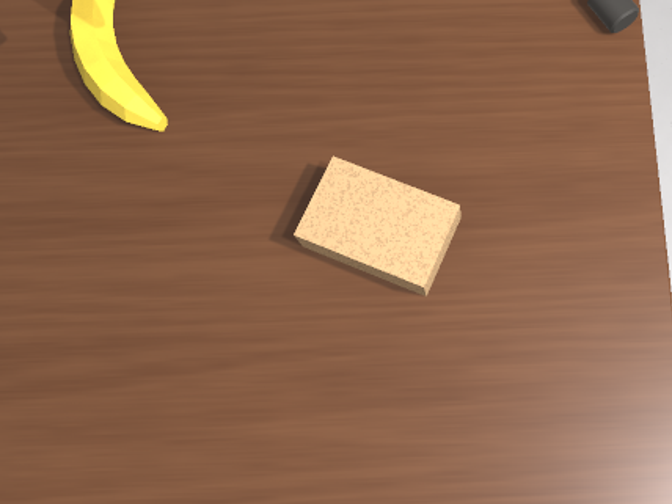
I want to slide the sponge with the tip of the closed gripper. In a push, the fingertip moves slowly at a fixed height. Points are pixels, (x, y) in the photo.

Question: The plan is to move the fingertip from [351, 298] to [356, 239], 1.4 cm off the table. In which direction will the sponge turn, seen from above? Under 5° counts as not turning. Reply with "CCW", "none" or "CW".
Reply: CW
